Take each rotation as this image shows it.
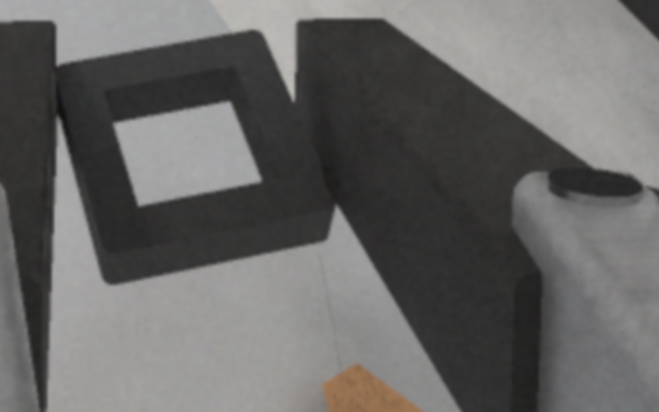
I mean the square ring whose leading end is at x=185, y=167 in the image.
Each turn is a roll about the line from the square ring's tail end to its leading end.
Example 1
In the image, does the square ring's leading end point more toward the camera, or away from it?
Away
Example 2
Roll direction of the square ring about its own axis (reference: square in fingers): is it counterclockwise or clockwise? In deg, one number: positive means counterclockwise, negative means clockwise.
12.4
